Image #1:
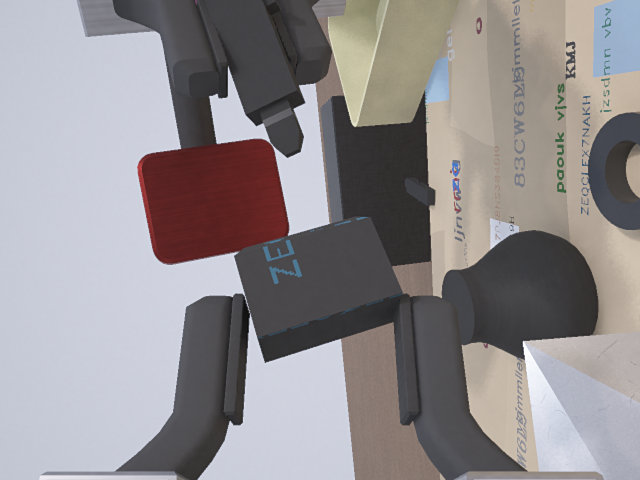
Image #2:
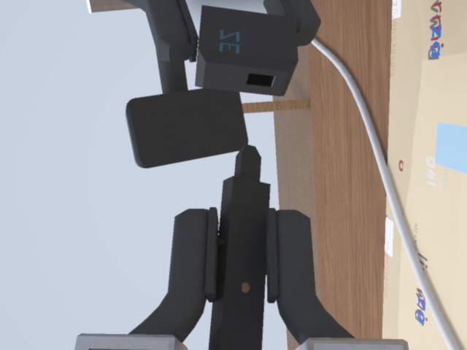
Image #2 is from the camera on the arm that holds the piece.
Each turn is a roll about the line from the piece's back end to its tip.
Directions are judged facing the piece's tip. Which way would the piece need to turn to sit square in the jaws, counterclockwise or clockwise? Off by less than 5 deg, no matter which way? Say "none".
clockwise

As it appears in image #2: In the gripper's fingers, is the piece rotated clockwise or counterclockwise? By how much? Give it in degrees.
29 deg clockwise
